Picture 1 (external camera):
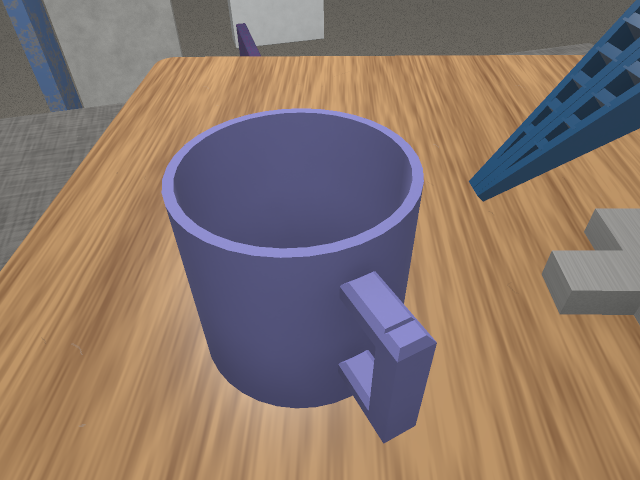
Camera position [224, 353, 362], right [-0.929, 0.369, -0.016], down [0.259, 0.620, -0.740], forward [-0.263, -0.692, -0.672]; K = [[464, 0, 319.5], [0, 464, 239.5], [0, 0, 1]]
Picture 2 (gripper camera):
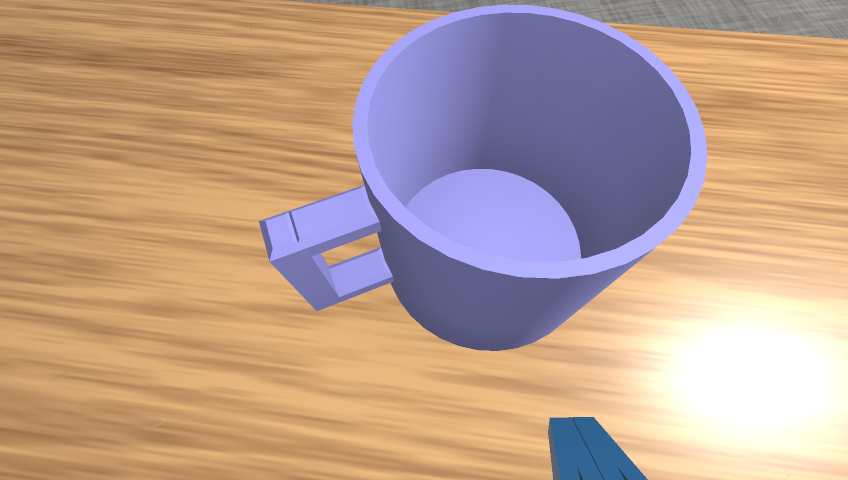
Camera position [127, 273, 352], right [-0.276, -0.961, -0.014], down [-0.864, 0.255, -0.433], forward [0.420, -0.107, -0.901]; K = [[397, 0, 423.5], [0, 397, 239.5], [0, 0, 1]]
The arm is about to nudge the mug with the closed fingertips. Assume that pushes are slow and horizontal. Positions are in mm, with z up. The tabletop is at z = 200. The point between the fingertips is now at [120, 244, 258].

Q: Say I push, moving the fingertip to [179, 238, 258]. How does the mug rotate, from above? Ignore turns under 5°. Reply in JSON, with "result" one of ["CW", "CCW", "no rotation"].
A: {"result": "no rotation"}

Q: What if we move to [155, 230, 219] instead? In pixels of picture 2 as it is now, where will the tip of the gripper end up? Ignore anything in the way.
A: [528, 303]

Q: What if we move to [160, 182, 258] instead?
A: [715, 197]
